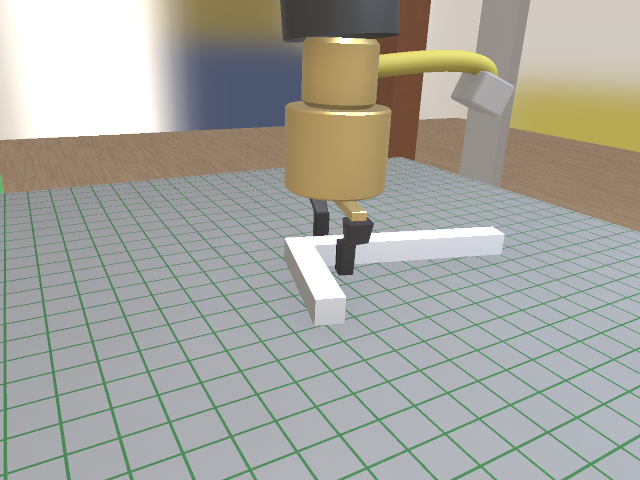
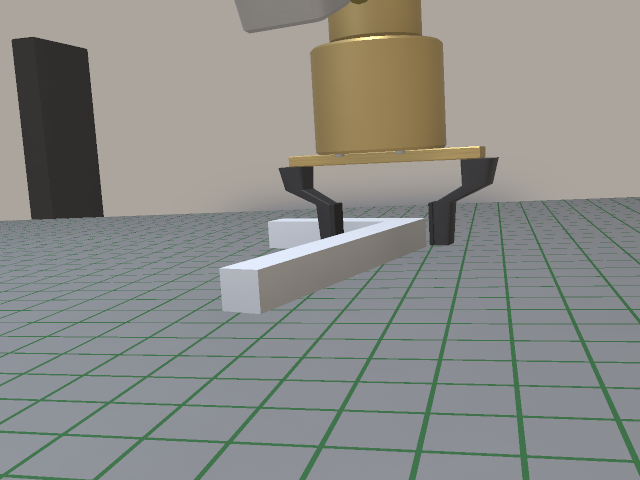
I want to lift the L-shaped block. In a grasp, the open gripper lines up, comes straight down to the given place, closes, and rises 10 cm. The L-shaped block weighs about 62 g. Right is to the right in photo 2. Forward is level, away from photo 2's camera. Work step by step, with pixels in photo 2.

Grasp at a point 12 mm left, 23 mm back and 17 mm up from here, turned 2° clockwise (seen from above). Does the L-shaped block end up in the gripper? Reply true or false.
Open fingertips: [318, 216] and [414, 216]
Their height above the table: 24 mm
Way in: clear.
Between the pads: nothing. They close 7 mm short of it.
Answer: false
